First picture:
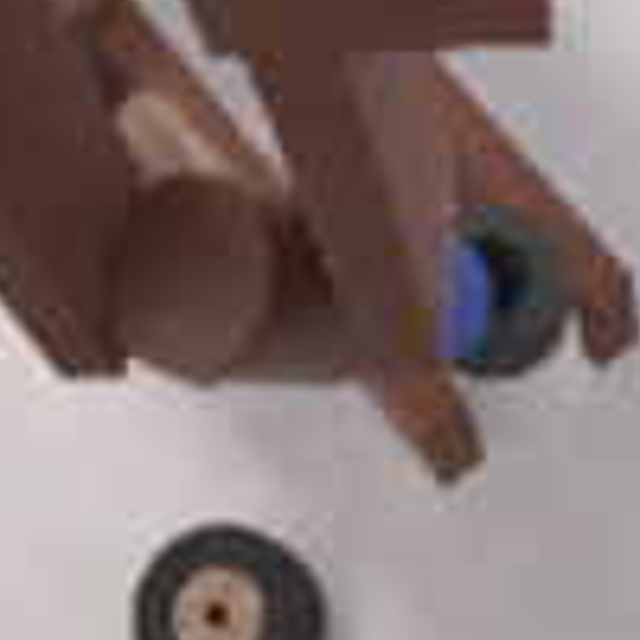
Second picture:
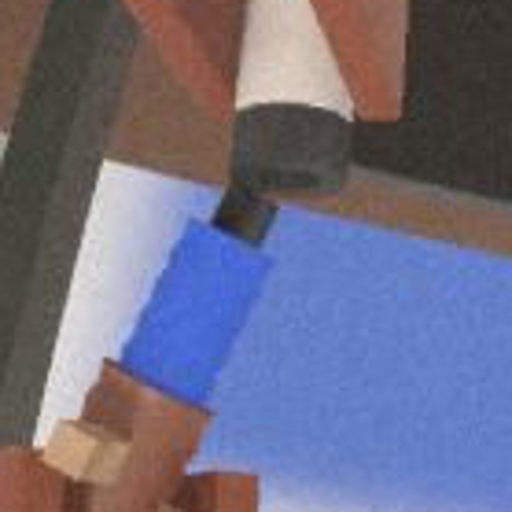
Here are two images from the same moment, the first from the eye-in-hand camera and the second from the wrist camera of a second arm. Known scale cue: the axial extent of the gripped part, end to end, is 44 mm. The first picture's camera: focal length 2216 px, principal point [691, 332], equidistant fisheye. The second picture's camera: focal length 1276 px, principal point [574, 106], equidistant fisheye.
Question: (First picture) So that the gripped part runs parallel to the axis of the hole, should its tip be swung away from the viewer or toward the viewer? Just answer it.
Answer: toward
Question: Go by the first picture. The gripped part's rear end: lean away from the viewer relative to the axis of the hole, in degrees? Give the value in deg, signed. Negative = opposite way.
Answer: -15
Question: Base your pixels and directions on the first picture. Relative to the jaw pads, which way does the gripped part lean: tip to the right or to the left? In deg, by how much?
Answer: 16° right
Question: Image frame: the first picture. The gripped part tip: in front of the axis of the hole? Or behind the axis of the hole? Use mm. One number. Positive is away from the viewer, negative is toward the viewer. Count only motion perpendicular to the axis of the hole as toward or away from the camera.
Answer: -2.1
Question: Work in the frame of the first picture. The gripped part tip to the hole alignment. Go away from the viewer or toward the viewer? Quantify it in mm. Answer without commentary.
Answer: 2.1 mm away
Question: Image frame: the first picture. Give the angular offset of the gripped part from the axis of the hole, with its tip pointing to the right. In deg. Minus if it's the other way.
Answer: 21
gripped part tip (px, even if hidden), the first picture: [453, 304]
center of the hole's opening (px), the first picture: [486, 277]
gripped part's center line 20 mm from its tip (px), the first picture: [346, 292]
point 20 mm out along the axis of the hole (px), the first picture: [458, 170]
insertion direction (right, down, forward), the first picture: [0.02, 0.37, 0.93]
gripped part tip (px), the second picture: [255, 194]
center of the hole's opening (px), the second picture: [288, 180]
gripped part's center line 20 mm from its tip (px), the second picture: [174, 356]
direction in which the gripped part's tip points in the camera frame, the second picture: [0.42, -0.87, 0.26]
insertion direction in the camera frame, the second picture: [0.00, -0.93, 0.37]
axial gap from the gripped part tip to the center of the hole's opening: 1.4 mm
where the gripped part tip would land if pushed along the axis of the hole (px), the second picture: [256, 181]
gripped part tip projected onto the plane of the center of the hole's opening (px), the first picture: [455, 310]
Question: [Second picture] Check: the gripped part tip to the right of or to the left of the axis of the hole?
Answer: left
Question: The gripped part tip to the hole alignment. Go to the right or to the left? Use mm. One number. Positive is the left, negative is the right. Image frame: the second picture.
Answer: -3.4
